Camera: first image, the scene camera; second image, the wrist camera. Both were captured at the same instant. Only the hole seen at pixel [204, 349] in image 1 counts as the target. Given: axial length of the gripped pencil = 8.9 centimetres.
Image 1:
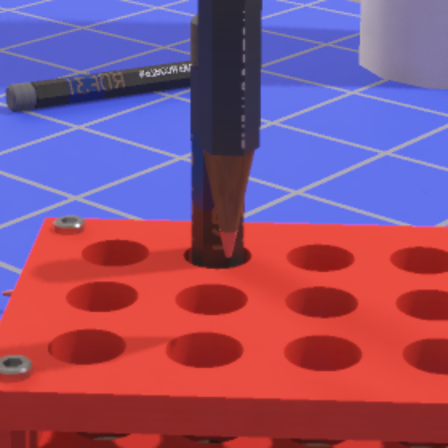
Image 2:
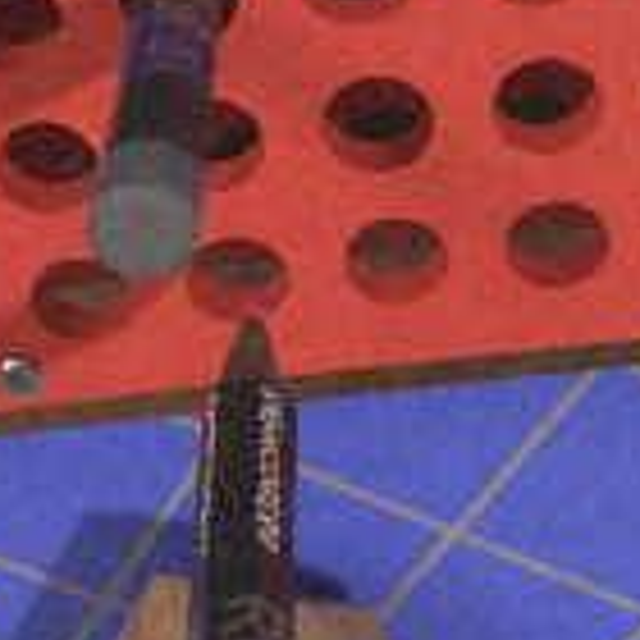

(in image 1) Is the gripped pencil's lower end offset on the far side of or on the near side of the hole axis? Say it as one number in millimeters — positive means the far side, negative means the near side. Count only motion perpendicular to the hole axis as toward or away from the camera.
6.4
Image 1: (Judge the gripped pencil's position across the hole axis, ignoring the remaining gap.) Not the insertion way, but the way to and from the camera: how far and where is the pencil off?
6.4 mm too far from the camera
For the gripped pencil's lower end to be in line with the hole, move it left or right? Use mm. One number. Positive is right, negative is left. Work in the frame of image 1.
-3.7
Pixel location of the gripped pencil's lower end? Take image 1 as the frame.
[228, 256]
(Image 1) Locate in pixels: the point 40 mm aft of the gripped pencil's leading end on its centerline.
[229, 8]
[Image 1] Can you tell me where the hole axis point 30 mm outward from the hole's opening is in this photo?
[204, 170]
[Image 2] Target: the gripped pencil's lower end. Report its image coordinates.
[253, 300]
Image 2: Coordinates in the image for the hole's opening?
[237, 280]
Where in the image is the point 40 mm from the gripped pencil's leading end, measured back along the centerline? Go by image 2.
[242, 570]
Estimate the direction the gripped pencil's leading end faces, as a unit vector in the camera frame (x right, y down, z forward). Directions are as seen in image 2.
[-0.03, -0.70, 0.71]
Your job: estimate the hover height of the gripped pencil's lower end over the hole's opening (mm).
13.2 mm
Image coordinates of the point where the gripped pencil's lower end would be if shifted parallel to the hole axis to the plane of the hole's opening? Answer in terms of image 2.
[256, 230]
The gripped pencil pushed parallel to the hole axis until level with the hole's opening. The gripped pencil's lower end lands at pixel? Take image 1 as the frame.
[228, 331]
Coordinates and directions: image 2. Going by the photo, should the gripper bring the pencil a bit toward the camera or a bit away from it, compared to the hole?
A bit away from the camera, 7.2 mm.
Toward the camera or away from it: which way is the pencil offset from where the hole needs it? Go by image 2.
Toward
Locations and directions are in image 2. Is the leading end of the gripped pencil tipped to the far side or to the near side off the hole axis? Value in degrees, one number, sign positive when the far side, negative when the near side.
0
